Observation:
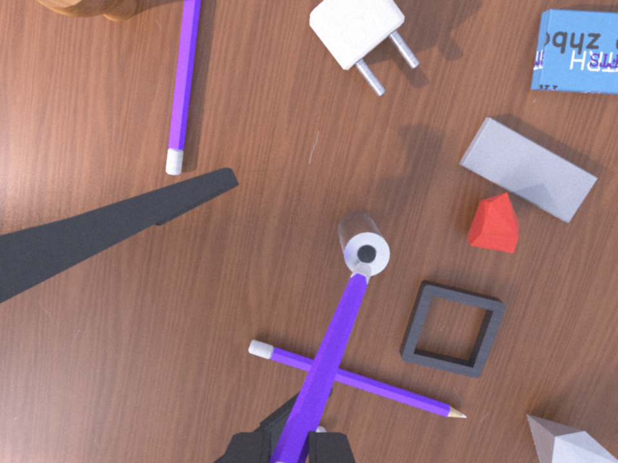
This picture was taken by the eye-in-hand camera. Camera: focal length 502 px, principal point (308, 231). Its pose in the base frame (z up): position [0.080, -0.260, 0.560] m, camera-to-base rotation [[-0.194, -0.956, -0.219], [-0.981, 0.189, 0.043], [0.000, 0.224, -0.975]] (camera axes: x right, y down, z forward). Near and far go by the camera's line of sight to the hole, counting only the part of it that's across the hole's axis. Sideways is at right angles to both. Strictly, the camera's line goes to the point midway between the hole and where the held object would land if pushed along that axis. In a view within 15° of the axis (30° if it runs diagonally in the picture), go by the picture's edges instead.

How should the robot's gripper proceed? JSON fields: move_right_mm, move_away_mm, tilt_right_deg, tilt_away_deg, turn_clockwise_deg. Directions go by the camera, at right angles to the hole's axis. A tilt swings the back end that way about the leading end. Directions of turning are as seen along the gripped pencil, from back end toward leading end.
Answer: {"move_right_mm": 3.6, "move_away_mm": -4.9, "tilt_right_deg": 15, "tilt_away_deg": 0, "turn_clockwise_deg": 0}
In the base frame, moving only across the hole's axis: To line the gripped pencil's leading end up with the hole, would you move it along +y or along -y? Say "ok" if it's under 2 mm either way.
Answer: -y
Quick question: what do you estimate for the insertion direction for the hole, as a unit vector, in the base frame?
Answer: [0.00, 0.00, -1.00]
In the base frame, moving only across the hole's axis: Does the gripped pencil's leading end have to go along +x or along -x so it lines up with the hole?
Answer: +x
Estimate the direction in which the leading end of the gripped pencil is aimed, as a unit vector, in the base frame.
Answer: [0.04, -0.26, -0.96]
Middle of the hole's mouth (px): (366, 254)
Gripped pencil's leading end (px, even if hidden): (363, 269)
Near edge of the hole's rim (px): (363, 246)
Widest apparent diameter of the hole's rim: 19 px
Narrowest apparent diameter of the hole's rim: 18 px
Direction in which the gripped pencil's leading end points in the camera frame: [0.25, -0.30, 0.92]
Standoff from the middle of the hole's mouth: 1.9 mm
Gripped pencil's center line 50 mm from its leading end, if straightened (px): (380, 316)
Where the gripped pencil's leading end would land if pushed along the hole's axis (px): (362, 268)
